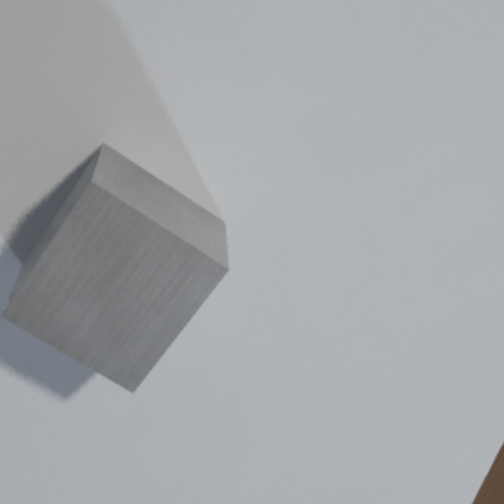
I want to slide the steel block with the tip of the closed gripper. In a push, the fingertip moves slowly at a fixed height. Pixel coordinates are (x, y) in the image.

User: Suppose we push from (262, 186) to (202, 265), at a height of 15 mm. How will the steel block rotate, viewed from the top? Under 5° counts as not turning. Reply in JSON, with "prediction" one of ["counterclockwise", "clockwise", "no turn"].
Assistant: {"prediction": "clockwise"}
